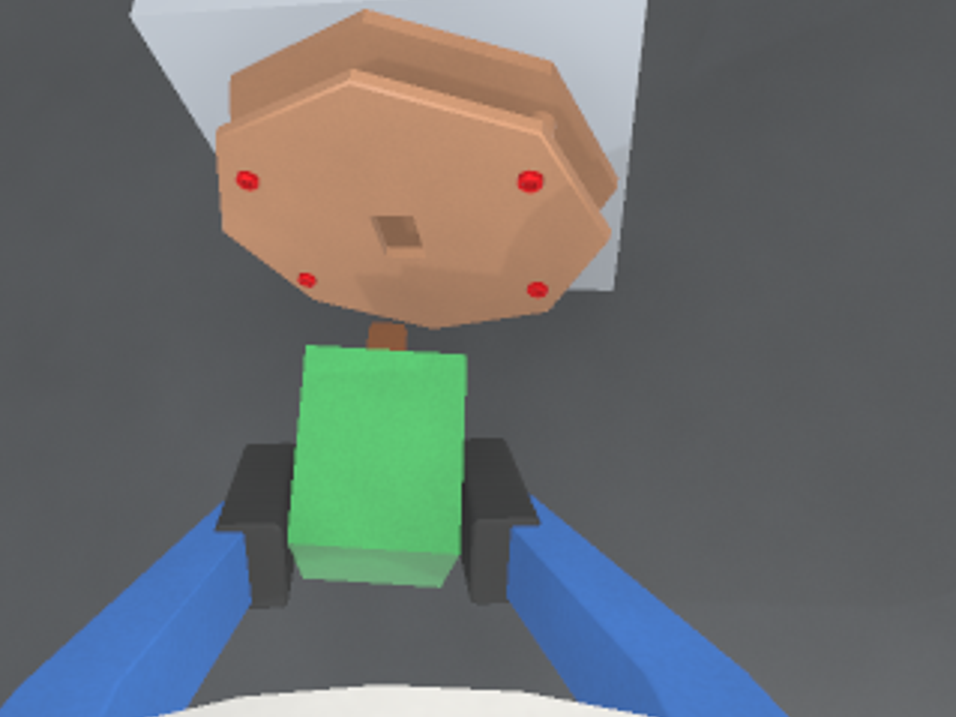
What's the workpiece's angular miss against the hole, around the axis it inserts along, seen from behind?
14.0 degrees clockwise
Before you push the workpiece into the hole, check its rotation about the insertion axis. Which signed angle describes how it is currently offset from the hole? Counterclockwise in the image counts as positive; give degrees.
-14.0°
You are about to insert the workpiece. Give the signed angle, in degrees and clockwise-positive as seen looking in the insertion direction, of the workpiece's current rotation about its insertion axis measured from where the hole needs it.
+14.0°
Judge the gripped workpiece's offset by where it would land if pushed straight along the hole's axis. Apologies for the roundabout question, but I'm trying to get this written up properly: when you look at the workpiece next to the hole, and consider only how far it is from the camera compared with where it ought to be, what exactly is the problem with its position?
It's too close to the camera
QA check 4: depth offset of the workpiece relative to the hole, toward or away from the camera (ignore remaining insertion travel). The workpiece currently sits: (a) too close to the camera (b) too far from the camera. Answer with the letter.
a
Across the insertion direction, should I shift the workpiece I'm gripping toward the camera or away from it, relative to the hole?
I should shift it away from the camera.
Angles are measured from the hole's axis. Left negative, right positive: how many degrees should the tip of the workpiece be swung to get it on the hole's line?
6.7°
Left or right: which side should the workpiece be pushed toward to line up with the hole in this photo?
left
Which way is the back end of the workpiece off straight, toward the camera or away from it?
Toward the camera, by 3.2°.
